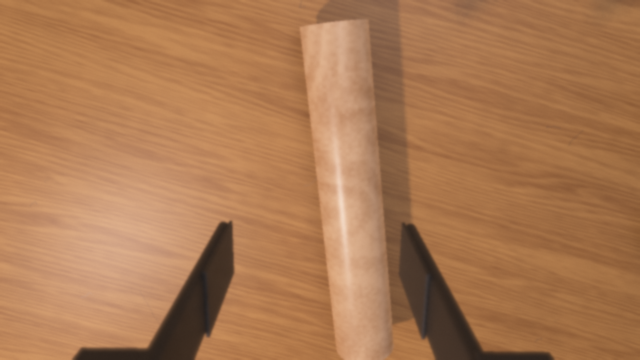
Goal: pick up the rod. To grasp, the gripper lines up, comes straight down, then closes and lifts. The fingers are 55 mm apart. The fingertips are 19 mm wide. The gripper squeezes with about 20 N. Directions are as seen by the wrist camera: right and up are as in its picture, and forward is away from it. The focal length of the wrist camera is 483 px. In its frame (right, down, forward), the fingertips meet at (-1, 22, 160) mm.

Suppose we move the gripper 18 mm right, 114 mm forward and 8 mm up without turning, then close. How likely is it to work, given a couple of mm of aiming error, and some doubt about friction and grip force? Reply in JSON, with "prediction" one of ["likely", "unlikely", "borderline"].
{"prediction": "borderline"}

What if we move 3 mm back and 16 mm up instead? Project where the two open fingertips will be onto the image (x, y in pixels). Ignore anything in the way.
(231, 197) and (401, 199)

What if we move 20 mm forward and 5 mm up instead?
(243, 226) and (391, 228)

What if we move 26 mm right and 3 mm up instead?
(311, 238) and (477, 240)

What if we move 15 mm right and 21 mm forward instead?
(283, 238) and (430, 239)

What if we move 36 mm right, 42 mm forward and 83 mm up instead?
(337, 33) and (469, 34)

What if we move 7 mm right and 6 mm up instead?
(253, 230) and (420, 232)

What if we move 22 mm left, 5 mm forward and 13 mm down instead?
(170, 283) and (332, 285)

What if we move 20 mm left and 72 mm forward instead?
(219, 226) and (333, 227)
